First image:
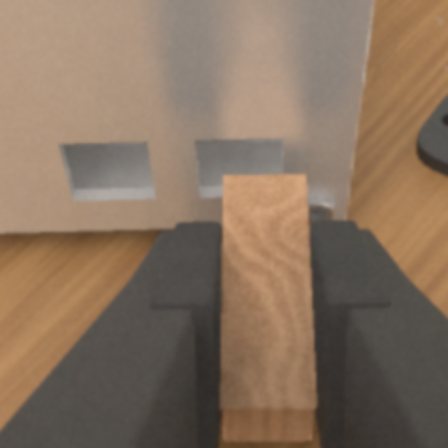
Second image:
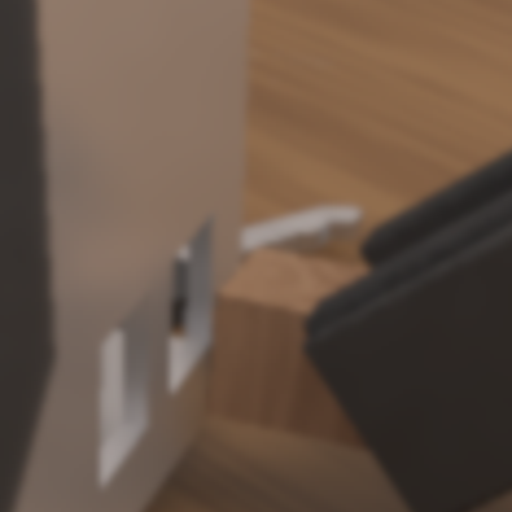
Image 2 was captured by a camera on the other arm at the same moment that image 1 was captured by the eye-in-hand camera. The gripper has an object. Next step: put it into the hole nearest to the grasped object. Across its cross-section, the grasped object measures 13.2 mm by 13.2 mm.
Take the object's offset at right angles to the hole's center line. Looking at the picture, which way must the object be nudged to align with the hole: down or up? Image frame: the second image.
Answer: Up
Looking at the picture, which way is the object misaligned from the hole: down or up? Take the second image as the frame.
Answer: Down
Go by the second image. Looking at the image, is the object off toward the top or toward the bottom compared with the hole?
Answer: It's off toward the bottom of the image.
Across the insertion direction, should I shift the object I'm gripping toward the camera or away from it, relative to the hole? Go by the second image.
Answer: I should shift it toward the camera.
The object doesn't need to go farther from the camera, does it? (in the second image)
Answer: No, it doesn't.
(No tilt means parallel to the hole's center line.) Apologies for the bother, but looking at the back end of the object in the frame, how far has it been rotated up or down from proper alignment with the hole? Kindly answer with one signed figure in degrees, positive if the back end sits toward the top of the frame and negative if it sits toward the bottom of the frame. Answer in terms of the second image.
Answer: -4°
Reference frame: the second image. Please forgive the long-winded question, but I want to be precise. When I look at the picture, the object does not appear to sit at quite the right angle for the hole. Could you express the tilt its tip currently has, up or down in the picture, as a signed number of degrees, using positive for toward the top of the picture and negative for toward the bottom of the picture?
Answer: +4°
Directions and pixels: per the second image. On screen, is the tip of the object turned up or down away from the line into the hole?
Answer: up
